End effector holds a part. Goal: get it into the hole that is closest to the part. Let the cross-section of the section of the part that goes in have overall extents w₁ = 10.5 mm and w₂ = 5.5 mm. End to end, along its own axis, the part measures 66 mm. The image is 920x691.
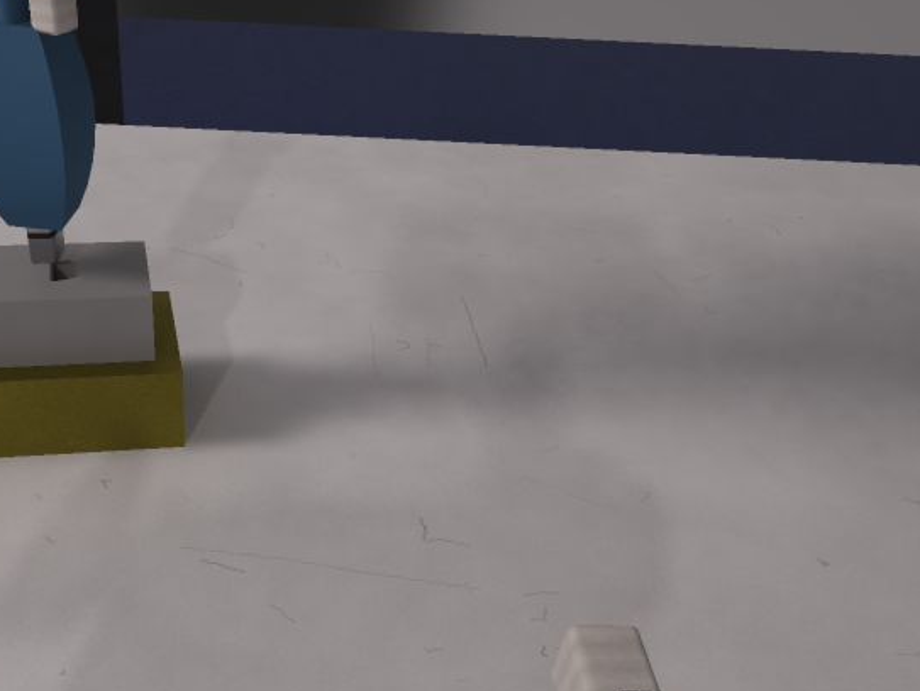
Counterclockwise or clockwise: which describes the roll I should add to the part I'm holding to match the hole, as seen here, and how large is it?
Counterclockwise, 18°.

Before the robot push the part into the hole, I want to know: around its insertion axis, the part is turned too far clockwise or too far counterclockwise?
Too far clockwise

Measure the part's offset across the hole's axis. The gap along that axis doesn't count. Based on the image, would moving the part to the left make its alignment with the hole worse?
Yes

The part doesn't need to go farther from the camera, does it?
No, it doesn't.

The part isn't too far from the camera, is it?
Yes, it is.
